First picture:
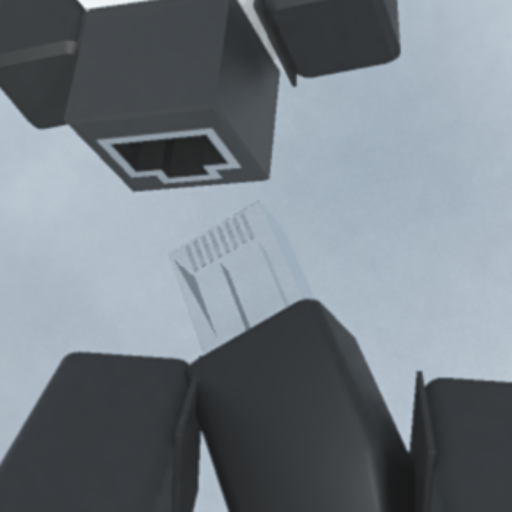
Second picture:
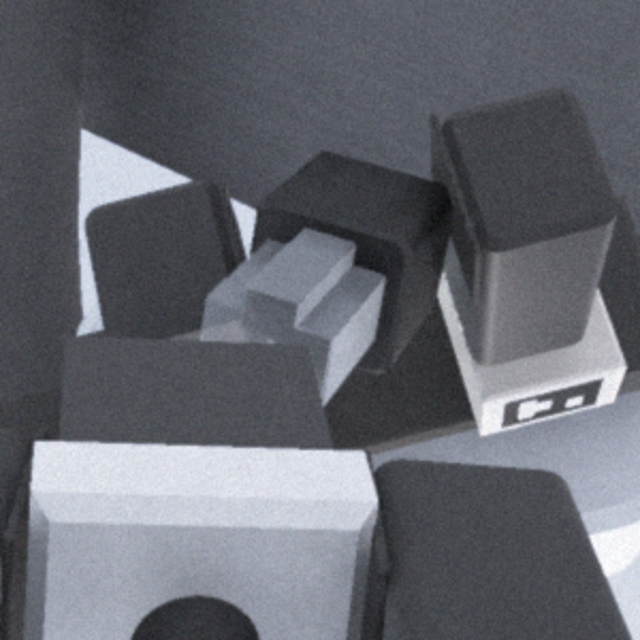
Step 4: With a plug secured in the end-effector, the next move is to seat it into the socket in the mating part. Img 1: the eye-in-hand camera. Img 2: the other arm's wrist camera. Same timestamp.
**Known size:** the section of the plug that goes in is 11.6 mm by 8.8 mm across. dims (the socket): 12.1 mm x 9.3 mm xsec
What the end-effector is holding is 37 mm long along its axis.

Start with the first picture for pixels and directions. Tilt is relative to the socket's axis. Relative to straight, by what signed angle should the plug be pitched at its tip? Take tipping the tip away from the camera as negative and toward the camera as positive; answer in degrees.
+14°
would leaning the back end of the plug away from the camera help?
yes
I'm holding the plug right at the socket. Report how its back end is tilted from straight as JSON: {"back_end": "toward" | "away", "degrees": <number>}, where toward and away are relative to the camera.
{"back_end": "toward", "degrees": 14}
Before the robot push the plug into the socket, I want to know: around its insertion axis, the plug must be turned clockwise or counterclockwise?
Clockwise
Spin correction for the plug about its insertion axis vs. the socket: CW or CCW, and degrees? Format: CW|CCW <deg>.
CW 4
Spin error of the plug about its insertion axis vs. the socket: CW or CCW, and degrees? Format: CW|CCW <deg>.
CCW 4
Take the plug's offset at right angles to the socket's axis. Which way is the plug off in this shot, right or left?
It's off to the right.
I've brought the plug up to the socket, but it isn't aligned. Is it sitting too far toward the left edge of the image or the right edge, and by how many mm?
The right edge, 7.6 mm
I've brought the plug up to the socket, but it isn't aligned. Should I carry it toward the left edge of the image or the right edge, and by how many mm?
The left edge, 7.6 mm
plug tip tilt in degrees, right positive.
-23
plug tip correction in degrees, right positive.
23
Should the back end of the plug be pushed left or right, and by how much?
Left, 23°
